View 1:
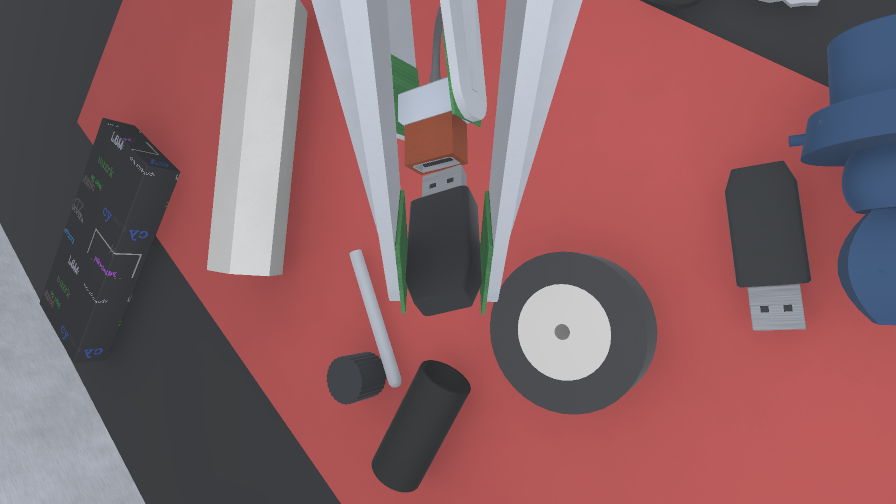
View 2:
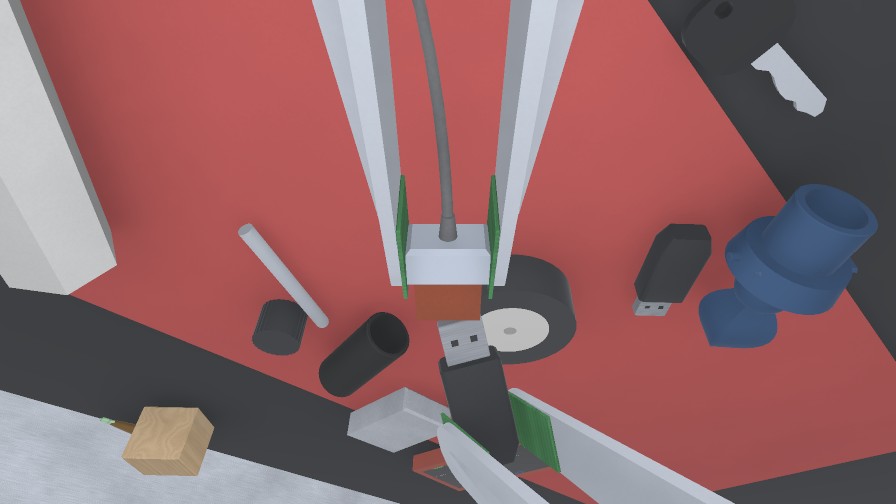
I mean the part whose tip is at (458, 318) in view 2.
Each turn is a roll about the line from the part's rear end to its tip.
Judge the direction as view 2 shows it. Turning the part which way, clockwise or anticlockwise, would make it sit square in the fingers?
anticlockwise
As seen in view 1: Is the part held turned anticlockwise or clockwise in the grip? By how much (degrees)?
23° anticlockwise
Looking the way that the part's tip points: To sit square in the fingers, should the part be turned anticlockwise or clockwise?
clockwise
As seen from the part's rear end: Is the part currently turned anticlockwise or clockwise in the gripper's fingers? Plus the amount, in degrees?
23° anticlockwise
